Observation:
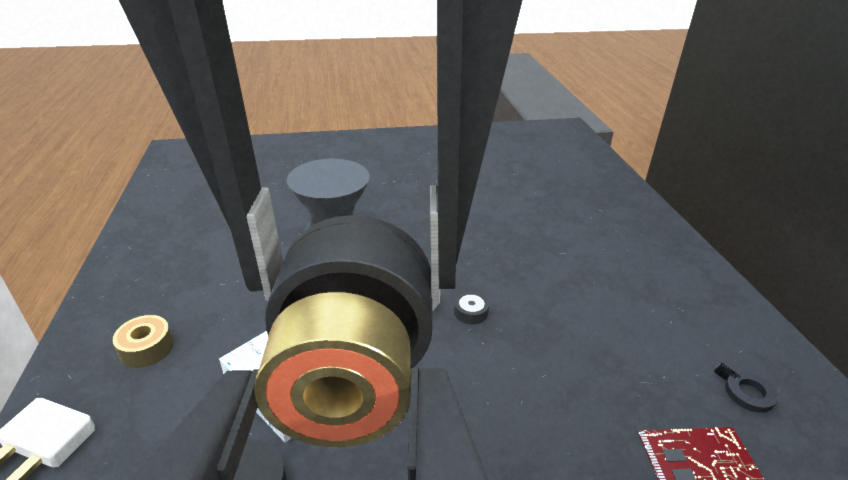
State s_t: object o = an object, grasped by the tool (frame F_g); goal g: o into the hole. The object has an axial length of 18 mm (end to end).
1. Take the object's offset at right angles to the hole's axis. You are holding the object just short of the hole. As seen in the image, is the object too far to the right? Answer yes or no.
No
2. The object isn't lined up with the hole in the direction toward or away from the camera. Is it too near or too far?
Too far
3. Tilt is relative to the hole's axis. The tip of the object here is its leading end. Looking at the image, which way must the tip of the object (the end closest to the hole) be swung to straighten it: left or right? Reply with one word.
right
